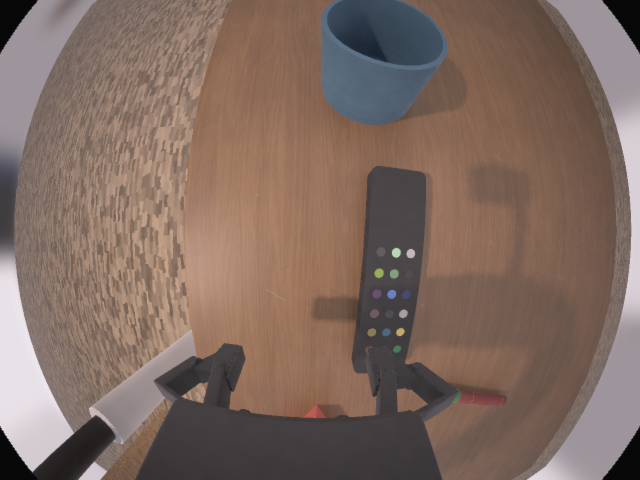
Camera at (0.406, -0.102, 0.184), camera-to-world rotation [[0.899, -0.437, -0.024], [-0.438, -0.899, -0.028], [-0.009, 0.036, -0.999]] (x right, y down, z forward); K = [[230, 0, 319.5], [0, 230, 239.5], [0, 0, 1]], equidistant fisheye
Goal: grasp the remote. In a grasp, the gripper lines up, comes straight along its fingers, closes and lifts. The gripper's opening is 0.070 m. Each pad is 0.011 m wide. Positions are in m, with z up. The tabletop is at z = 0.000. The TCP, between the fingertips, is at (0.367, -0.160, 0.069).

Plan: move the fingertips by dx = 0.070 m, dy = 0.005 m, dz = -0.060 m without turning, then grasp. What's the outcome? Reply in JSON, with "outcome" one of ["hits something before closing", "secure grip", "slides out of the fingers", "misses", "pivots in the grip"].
{"outcome": "secure grip"}

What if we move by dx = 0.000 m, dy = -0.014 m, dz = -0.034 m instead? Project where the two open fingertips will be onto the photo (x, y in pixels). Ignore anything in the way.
(268, 344) and (365, 345)

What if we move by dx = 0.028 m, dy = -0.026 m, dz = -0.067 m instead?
(312, 326) and (392, 324)

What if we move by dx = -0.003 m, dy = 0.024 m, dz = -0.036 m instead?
(240, 301) and (340, 303)

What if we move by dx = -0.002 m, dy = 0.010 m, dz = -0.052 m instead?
(256, 310) and (346, 312)

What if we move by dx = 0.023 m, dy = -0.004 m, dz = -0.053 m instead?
(293, 313) and (383, 312)

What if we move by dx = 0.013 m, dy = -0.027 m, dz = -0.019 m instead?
(290, 364) and (393, 361)

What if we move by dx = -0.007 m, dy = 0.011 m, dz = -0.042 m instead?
(246, 316) and (341, 319)

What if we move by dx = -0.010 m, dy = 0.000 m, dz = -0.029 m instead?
(246, 336) and (346, 339)
